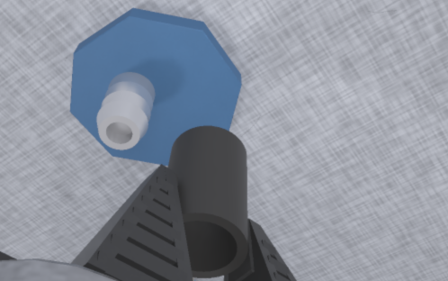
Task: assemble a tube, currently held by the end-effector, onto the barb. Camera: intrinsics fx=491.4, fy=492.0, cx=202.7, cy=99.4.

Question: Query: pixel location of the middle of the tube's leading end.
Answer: (208, 156)

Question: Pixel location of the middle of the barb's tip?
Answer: (119, 133)

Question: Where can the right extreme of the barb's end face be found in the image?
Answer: (139, 136)

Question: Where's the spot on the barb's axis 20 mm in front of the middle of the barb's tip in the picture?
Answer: (106, 173)

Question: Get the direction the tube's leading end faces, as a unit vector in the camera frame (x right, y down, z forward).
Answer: [0.07, -0.53, 0.84]

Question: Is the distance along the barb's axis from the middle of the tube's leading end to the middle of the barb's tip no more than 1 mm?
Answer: No

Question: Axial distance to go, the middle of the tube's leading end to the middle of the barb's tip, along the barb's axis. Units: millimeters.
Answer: 12.8 mm

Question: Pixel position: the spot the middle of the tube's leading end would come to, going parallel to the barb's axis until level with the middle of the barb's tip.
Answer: (209, 131)

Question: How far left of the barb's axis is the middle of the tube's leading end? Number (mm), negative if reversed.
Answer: -28.8

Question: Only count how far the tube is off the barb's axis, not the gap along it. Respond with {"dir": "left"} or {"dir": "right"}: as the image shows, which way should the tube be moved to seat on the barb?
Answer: {"dir": "left"}

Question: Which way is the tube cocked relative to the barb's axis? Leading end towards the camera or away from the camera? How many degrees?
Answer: Towards, 1°

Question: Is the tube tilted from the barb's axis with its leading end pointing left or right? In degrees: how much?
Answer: Right, 2°

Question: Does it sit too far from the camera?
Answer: No.
